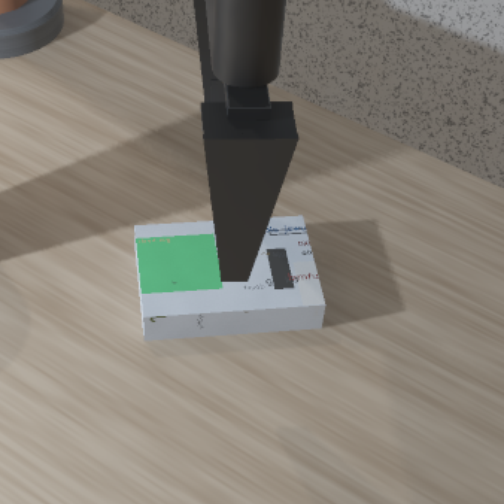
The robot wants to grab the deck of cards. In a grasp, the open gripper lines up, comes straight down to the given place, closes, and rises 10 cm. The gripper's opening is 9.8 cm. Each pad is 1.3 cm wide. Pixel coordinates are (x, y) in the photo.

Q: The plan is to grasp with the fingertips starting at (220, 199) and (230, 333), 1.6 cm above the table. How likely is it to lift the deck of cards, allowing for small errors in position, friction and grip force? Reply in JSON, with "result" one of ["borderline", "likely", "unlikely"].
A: {"result": "borderline"}
